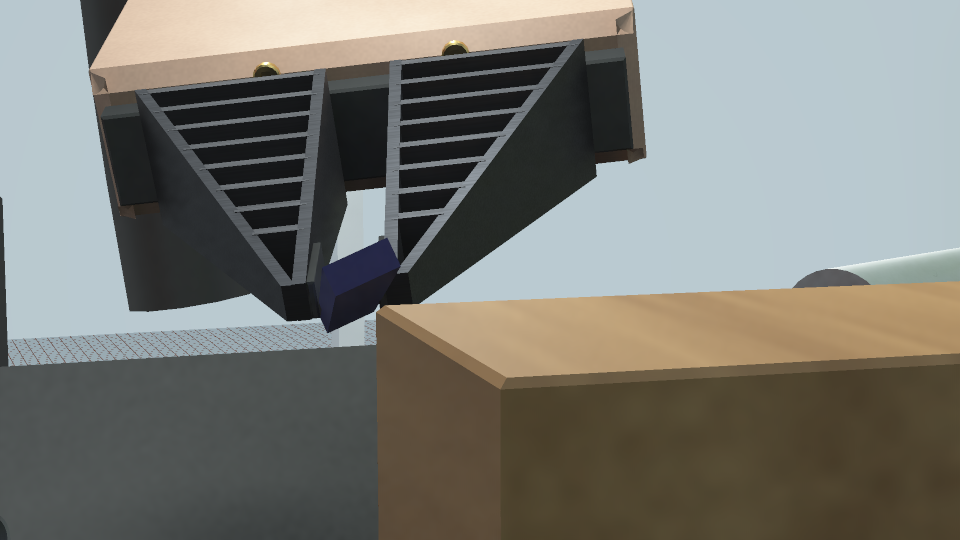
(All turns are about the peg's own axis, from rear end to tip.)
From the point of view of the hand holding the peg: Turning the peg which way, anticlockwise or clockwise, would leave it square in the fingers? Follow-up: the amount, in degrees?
19.3 degrees anticlockwise
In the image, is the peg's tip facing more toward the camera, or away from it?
Toward
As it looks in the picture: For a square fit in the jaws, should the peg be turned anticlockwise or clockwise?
Clockwise
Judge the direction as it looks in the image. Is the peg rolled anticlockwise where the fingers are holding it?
Yes
